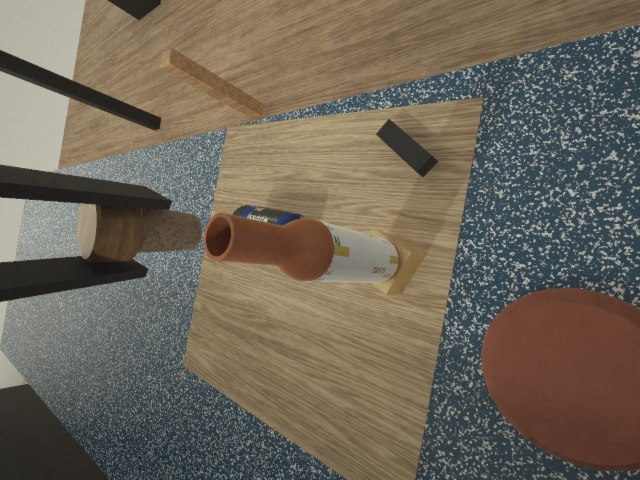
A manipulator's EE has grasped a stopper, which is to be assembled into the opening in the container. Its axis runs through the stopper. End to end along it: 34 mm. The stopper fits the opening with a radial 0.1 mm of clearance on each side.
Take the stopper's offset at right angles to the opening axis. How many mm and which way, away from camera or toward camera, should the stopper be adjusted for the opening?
1.8 mm toward the camera.
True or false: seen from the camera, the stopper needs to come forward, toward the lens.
True
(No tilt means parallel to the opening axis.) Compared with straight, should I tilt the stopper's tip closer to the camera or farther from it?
Farther from the camera.
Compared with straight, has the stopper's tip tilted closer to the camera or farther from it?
Closer to the camera.
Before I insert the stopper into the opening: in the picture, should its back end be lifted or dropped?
Lifted
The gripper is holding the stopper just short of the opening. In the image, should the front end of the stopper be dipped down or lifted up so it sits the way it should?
down
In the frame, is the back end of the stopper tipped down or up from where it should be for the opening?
down
